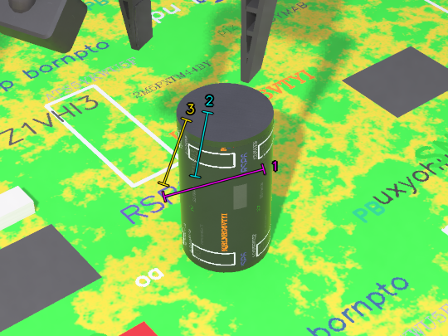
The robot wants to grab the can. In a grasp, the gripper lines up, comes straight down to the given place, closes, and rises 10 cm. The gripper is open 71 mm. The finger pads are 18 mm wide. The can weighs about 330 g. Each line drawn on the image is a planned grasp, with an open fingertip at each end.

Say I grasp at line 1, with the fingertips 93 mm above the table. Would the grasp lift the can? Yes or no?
No
